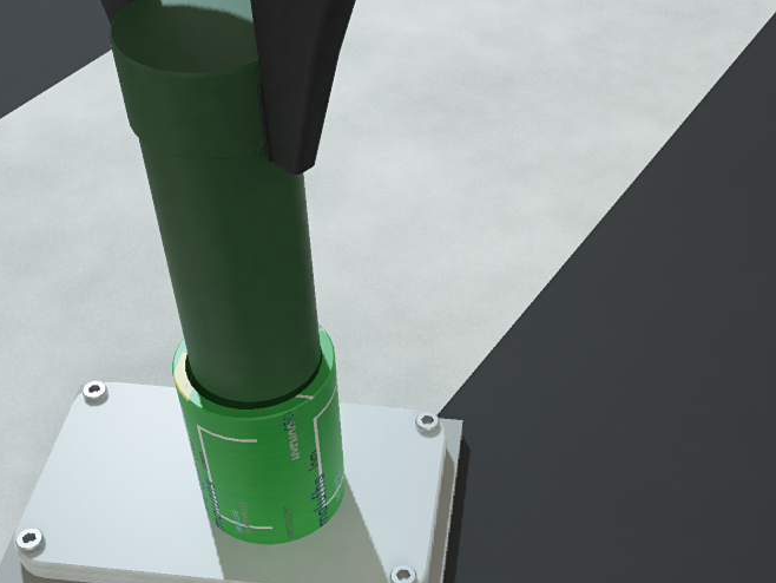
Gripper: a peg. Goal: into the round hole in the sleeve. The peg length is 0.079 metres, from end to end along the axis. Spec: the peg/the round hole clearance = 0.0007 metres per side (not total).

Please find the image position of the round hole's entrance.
(254, 358)

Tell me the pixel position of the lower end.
(255, 353)

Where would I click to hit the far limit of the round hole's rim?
(246, 312)

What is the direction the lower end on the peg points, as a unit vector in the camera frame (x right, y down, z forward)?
[-0.03, 0.66, 0.75]

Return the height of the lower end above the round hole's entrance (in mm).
1.2 mm

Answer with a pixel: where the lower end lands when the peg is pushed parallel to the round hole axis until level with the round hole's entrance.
(256, 357)
